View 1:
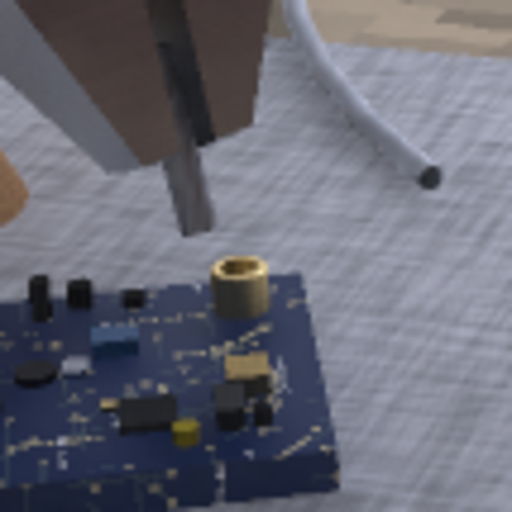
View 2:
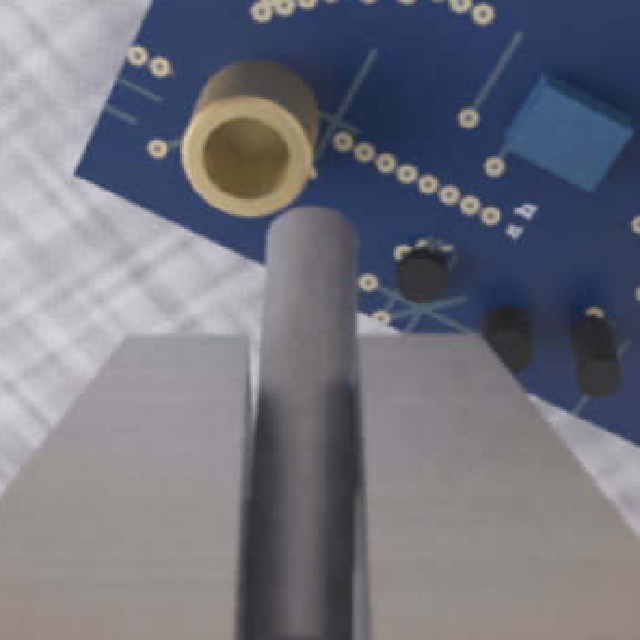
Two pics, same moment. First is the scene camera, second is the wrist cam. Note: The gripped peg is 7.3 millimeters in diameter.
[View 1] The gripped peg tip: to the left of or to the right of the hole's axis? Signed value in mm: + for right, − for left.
-6.9
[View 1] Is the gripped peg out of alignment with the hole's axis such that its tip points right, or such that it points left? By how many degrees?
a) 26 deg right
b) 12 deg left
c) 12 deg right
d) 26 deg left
c
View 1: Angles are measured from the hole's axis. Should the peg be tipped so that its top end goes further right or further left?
right
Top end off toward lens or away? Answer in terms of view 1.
away
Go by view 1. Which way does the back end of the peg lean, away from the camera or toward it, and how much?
Away from the camera, 16 degrees.
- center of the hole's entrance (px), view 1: [239, 266]
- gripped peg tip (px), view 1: [200, 231]
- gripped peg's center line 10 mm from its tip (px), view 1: [186, 181]
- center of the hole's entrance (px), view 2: [246, 159]
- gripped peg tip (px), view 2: [313, 239]
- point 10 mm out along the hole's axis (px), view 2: [230, 211]
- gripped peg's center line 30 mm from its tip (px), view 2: [300, 569]
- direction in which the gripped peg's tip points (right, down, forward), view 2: [0.03, -0.78, 0.62]
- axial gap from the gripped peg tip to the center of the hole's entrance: 8.4 mm
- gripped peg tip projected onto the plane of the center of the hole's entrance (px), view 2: [320, 193]
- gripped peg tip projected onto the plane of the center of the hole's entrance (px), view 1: [202, 270]
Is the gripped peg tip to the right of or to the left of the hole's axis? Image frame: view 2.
right
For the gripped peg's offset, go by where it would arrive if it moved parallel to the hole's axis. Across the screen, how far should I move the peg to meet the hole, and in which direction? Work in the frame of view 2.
6.7 mm to the left
